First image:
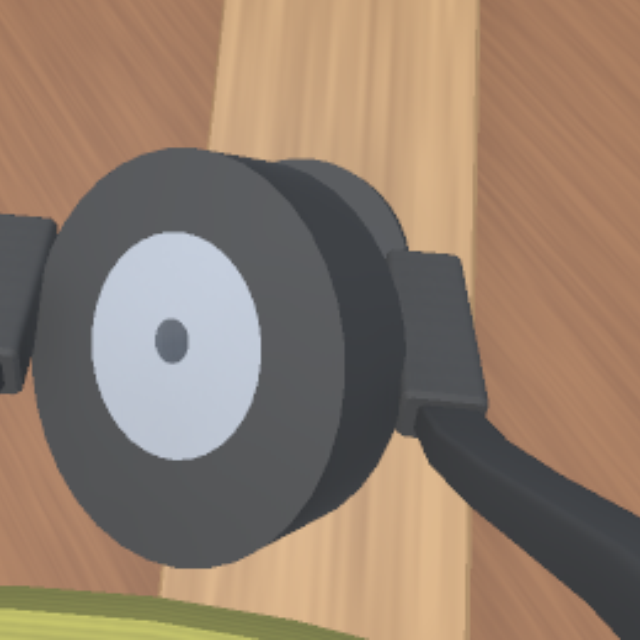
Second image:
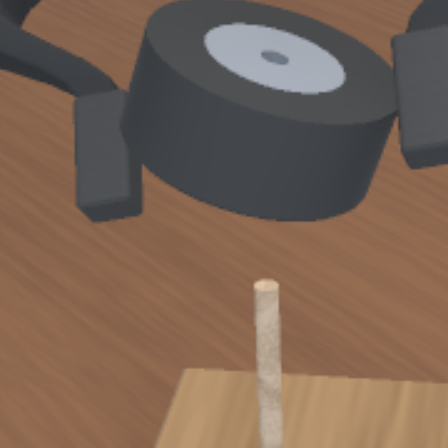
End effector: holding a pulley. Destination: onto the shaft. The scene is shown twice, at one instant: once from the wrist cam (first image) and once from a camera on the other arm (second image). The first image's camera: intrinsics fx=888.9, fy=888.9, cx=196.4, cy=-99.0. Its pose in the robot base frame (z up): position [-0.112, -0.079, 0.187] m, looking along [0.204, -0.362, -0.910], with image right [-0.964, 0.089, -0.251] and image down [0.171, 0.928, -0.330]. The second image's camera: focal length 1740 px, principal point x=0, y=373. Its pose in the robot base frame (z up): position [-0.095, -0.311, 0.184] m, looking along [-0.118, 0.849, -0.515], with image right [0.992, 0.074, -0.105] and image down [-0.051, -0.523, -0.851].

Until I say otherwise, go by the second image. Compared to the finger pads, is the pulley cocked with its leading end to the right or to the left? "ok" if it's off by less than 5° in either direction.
left
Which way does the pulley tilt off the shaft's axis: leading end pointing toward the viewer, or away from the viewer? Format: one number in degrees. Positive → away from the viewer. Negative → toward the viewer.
2.7
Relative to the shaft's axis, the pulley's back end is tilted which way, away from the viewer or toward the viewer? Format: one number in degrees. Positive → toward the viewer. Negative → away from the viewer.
2.7
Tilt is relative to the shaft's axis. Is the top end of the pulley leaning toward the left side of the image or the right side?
Right side
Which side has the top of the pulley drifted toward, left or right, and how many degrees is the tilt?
Right, 18.3°
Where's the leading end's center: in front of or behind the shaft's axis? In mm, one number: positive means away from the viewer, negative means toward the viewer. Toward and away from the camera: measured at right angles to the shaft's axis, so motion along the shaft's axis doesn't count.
4.8
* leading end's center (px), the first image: x=250, y=330
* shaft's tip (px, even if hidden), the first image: x=255, y=278
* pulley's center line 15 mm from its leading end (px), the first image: x=179, y=339
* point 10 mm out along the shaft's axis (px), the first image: x=240, y=282
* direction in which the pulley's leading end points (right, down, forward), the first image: [0.54, 0.31, 0.78]
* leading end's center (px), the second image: x=242, y=155
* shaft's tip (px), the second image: x=266, y=285
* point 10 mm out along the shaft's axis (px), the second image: x=264, y=226
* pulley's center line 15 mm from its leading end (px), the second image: x=272, y=65
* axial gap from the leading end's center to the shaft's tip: 19.7 mm
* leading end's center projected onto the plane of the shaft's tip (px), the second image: x=246, y=271
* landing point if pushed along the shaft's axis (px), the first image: x=278, y=314
